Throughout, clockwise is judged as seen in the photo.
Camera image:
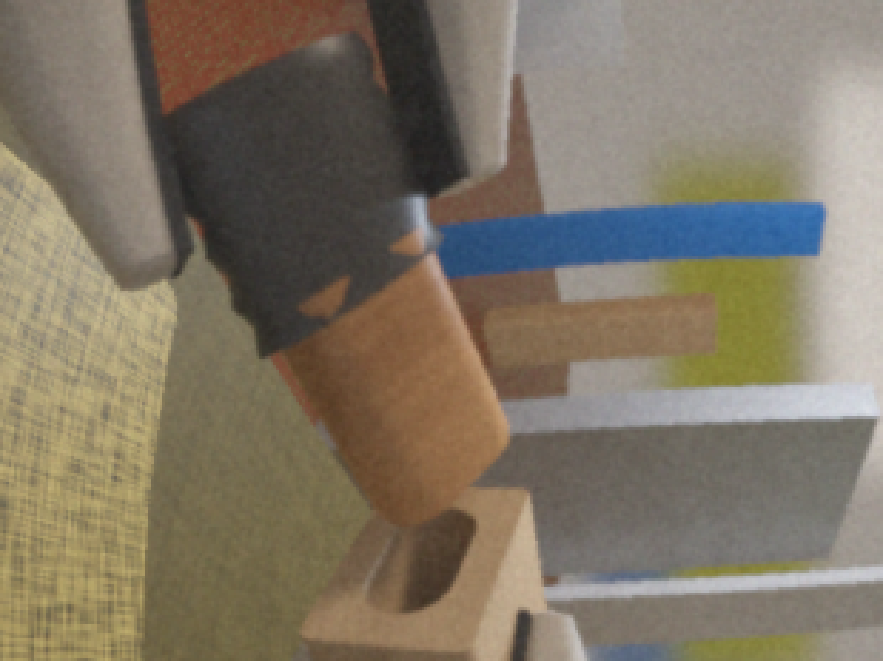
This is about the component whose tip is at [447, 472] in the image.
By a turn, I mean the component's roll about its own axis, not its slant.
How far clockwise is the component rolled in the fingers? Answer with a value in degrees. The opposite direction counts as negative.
-8

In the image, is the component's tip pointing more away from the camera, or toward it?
Away
